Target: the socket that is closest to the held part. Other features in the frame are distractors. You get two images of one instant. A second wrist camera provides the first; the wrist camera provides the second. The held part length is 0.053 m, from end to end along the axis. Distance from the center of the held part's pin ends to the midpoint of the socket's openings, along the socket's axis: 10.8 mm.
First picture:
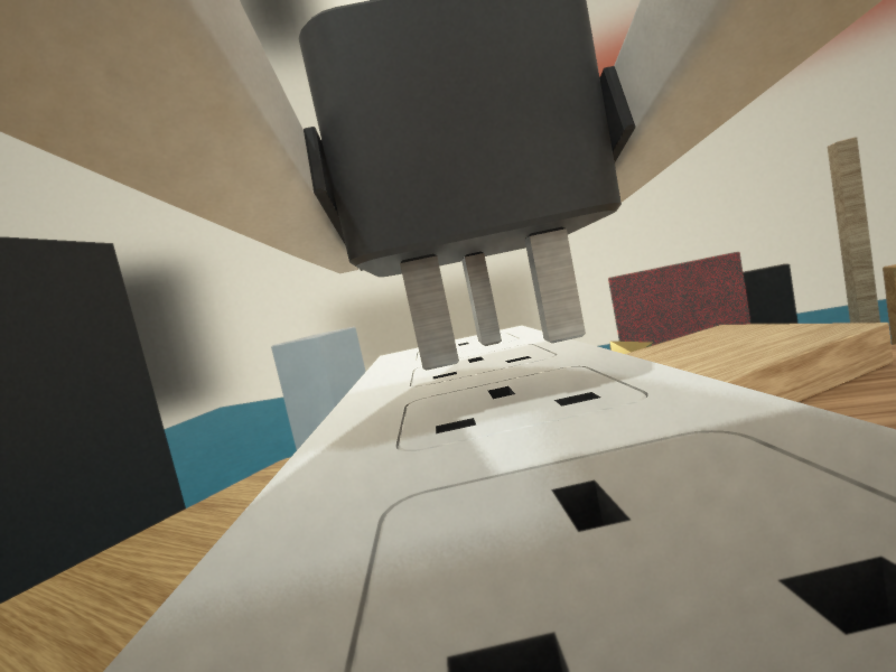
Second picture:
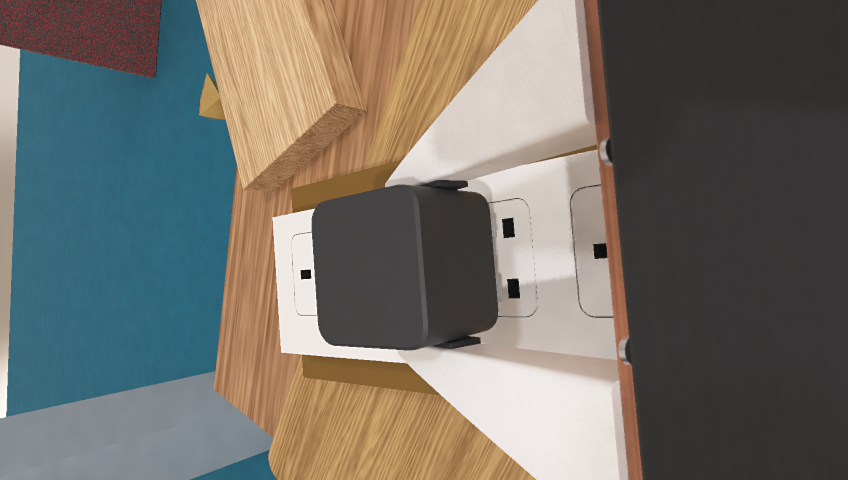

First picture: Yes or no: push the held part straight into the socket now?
Yes. It's lined up and straight, so guide it straight in.
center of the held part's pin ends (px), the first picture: (495, 346)
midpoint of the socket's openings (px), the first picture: (507, 400)
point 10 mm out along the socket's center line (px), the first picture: (497, 350)
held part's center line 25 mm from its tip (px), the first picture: (469, 219)
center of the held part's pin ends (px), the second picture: (472, 261)
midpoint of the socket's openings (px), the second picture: (489, 259)
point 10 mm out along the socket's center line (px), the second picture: (473, 261)
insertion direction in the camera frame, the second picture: [0.64, -0.01, 0.77]
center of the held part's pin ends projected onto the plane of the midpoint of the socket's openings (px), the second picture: (489, 260)
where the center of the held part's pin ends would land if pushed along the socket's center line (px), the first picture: (506, 400)
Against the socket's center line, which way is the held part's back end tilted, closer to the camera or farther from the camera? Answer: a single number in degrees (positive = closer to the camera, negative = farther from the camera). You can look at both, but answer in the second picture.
-0.1
